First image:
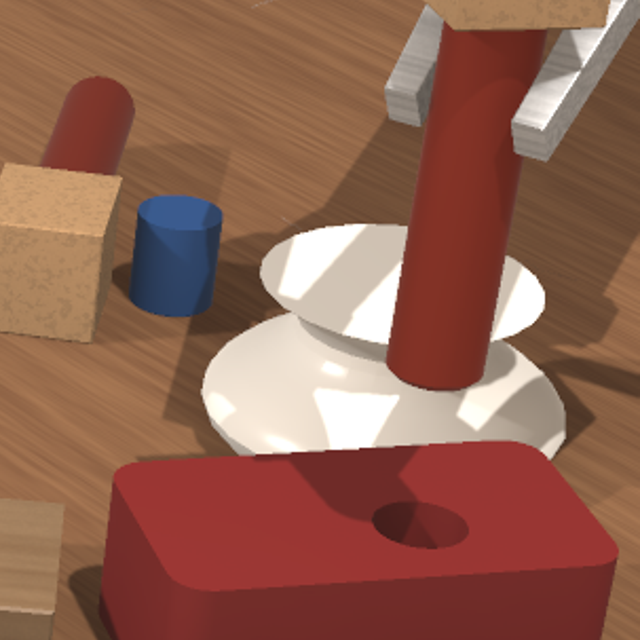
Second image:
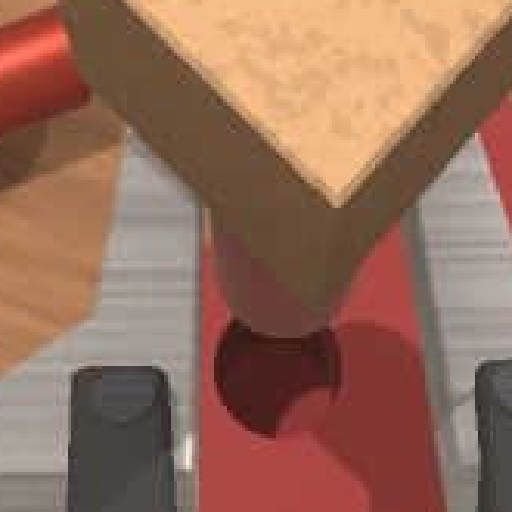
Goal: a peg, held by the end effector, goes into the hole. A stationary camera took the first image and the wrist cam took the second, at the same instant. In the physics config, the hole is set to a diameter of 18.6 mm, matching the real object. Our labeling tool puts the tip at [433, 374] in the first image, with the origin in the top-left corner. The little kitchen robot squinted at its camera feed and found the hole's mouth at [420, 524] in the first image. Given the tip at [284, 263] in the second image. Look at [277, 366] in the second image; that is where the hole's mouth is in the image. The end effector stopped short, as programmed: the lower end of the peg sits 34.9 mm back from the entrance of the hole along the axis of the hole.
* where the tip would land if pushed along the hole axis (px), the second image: [279, 326]
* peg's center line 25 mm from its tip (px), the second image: [290, 213]
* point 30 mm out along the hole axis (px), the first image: [443, 387]
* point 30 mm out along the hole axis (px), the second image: [282, 317]
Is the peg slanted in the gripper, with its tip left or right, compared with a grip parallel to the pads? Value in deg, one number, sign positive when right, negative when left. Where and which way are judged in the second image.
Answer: -0.1
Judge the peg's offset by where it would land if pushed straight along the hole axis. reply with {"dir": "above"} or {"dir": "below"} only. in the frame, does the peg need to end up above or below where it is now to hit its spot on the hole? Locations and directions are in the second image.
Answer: {"dir": "below"}
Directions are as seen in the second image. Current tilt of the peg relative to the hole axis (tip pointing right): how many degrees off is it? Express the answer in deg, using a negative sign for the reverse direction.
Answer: -0.1
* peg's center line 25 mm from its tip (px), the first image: [455, 251]
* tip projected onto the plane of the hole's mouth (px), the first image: [406, 535]
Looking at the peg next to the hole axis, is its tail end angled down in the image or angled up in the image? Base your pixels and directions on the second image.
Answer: down
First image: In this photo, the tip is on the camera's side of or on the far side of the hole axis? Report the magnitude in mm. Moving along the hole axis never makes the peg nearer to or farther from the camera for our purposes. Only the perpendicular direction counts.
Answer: 4.9 mm to the camera's side
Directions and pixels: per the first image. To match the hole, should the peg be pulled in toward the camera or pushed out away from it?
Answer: Pushed out
